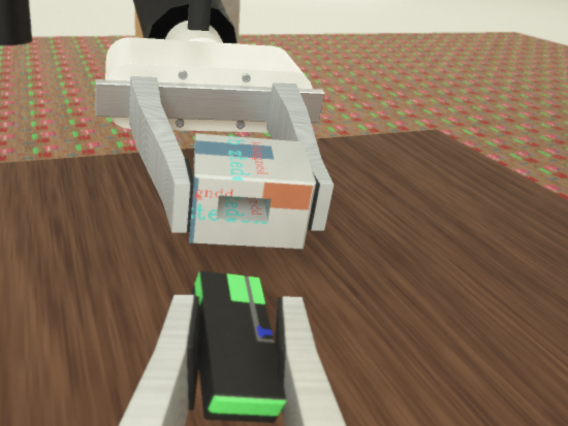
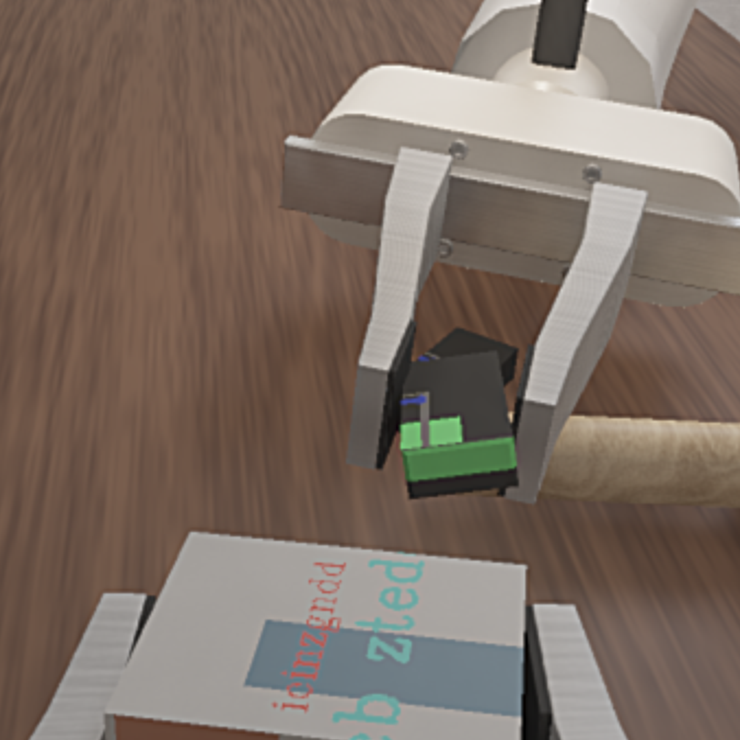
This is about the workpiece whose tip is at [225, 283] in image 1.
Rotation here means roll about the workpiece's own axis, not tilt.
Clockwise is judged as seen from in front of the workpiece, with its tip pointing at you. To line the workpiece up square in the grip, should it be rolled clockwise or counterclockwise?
Clockwise
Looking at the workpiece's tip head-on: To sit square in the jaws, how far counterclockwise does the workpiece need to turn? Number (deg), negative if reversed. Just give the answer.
-17
